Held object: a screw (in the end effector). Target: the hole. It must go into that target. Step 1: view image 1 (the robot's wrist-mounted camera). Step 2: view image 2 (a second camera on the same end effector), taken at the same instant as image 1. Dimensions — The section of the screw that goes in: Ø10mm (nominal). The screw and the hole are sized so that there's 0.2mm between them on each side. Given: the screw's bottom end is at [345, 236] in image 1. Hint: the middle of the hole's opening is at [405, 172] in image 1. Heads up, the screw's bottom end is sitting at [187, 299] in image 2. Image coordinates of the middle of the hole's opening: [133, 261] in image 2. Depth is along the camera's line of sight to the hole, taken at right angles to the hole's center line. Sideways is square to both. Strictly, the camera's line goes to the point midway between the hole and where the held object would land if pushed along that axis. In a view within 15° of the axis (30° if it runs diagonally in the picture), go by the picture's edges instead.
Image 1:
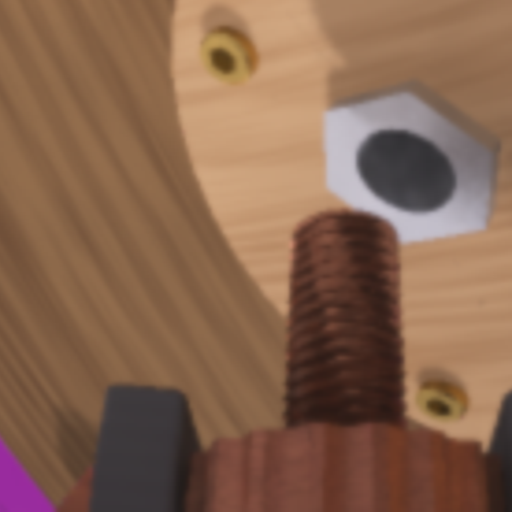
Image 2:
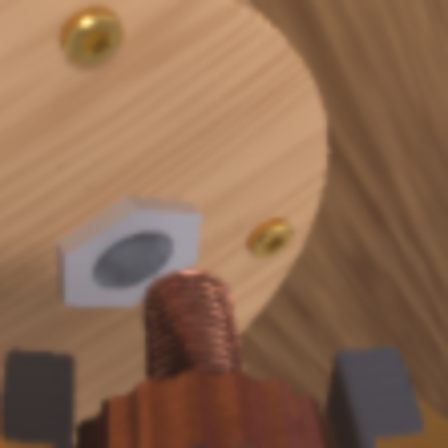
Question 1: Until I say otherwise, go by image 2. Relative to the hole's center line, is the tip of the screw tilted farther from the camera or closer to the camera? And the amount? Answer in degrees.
farther, 22.3 deg
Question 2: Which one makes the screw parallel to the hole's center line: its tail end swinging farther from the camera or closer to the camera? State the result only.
farther
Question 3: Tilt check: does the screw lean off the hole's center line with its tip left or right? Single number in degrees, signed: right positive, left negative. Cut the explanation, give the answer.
17.7
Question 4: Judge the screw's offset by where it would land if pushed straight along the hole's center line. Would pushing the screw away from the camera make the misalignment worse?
No
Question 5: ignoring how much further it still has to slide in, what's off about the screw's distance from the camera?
it's too close
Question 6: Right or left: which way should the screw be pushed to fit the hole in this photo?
It should be pushed to the left.
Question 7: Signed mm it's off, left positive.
-2.7 mm
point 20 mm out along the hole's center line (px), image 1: [311, 302]
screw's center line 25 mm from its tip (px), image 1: [345, 481]
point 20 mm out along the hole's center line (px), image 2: [217, 383]
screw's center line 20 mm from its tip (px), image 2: [200, 420]
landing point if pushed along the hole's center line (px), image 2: [150, 245]
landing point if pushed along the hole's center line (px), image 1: [384, 181]
